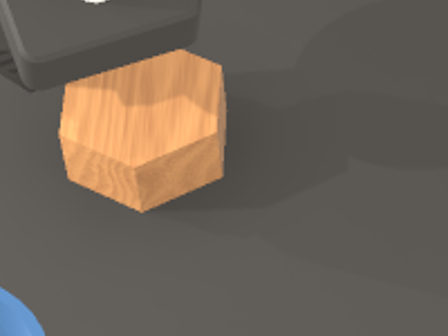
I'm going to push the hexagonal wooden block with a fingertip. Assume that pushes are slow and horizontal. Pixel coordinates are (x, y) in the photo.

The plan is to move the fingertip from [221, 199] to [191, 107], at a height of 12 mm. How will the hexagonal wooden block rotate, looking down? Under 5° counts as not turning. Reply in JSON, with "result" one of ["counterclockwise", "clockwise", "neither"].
{"result": "counterclockwise"}
